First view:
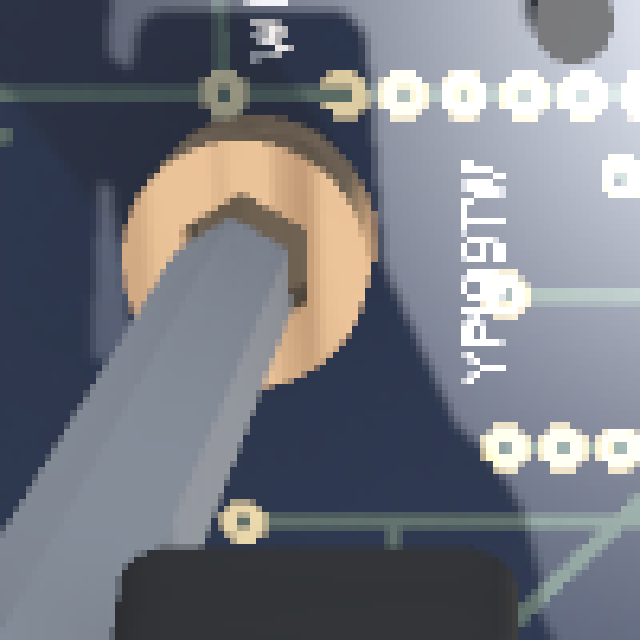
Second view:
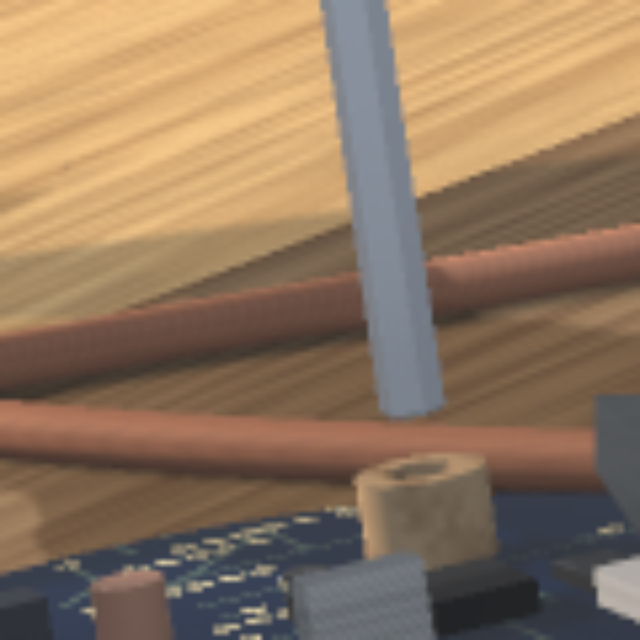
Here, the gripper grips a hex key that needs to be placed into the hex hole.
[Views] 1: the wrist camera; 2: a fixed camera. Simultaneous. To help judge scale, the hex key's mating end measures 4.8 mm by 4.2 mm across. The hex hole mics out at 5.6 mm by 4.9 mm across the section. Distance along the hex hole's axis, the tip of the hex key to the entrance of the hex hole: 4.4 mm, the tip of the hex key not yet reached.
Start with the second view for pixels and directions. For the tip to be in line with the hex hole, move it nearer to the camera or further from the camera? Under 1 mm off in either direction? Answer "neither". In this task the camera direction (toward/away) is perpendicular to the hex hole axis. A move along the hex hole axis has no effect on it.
neither
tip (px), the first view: [234, 280]
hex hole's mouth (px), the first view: [244, 266]
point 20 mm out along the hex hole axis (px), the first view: [190, 383]
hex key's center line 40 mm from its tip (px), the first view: [77, 601]
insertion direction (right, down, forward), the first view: [-0.02, -0.41, 0.91]
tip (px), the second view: [413, 412]
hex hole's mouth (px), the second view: [420, 469]
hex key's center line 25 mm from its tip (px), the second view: [364, 77]
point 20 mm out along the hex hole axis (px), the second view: [380, 203]
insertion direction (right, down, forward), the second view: [0.13, 0.98, 0.16]
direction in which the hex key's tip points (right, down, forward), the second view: [0.12, 0.98, 0.15]
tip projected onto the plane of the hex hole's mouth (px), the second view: [421, 470]
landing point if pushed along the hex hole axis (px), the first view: [244, 258]
